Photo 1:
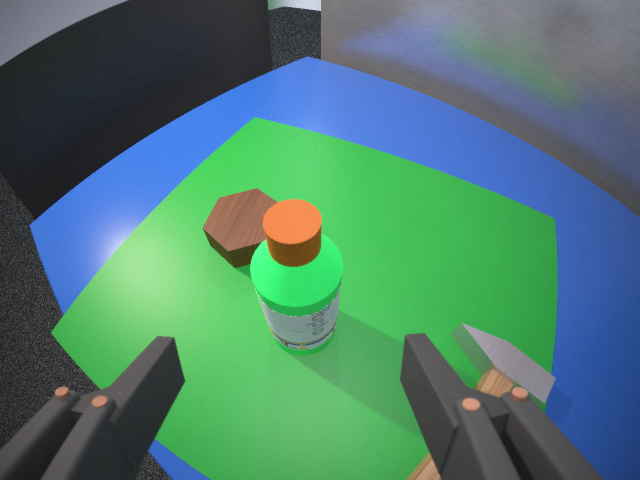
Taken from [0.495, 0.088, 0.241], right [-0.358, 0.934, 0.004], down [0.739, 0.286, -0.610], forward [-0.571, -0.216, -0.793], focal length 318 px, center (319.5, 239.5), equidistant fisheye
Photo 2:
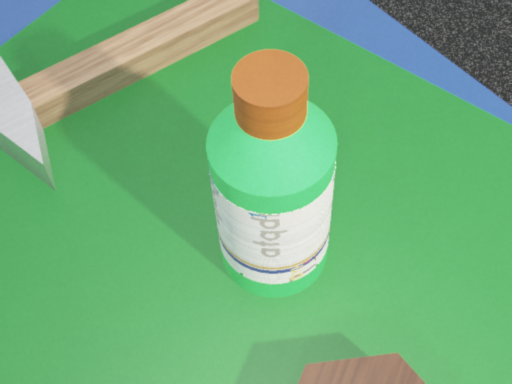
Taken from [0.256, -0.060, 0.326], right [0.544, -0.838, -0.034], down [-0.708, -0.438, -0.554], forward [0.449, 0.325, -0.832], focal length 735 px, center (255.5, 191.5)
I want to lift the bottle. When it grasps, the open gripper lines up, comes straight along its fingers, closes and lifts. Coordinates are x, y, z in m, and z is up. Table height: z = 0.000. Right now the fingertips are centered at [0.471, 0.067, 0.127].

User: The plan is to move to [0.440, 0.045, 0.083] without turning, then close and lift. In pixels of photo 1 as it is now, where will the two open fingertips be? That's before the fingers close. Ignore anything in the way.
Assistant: [206, 319] and [359, 318]

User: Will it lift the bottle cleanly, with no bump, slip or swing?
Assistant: No

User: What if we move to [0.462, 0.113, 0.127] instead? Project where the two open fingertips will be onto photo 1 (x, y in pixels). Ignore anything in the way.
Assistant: [298, 391] and [510, 366]

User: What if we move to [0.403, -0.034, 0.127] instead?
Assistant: [120, 187] and [248, 177]

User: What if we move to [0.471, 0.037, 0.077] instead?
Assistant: [172, 363] and [325, 367]

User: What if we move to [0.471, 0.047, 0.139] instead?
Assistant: [129, 327] and [355, 331]
